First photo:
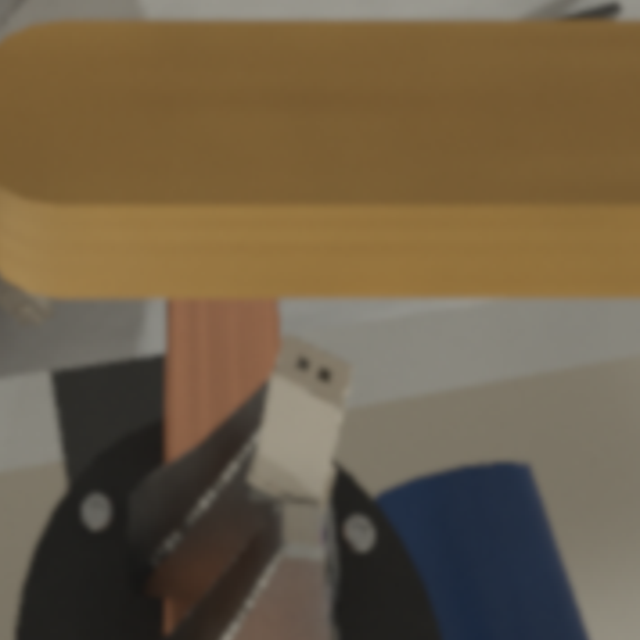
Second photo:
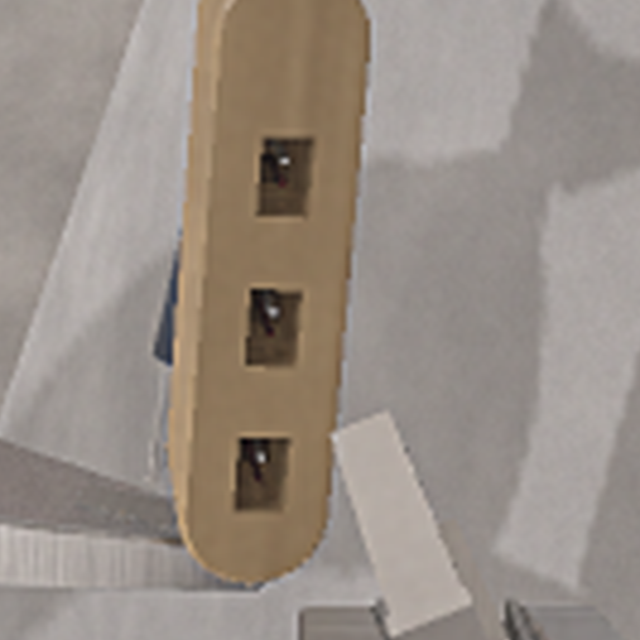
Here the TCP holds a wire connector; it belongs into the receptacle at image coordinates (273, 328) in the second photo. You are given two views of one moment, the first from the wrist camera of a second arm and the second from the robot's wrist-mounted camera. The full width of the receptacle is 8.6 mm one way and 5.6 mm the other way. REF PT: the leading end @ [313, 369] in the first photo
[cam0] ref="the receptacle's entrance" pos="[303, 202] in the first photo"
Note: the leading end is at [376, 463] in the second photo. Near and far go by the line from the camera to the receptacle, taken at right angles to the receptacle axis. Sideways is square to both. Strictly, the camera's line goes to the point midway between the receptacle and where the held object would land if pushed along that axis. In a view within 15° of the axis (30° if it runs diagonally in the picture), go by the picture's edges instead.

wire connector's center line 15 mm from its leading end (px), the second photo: [414, 564]
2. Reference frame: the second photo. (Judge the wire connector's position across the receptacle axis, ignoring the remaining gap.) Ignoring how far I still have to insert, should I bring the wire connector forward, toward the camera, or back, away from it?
I should bring it back.
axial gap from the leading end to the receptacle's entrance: 39.9 mm
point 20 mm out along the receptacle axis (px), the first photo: [282, 305]
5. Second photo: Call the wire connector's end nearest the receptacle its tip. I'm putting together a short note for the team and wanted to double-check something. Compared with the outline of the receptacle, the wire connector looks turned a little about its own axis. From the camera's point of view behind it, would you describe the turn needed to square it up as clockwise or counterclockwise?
Clockwise
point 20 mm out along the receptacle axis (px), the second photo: [305, 414]
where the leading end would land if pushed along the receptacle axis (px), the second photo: [296, 279]
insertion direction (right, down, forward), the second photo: [-0.06, -0.17, 0.98]
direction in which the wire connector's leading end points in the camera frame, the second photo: [-0.02, -0.16, 0.99]
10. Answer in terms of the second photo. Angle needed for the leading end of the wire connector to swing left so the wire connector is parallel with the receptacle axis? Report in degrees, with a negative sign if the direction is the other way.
2
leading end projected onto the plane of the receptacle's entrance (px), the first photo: [360, 181]
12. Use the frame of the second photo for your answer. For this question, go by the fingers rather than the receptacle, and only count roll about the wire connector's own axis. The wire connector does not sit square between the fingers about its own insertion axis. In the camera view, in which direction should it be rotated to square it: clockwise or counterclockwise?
Clockwise
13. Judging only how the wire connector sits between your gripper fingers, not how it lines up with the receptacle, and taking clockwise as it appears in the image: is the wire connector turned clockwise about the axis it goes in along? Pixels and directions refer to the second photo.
No
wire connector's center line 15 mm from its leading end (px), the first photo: [301, 428]
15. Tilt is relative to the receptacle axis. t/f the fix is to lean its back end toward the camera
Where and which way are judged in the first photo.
false
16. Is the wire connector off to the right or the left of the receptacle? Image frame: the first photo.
It's off to the right.
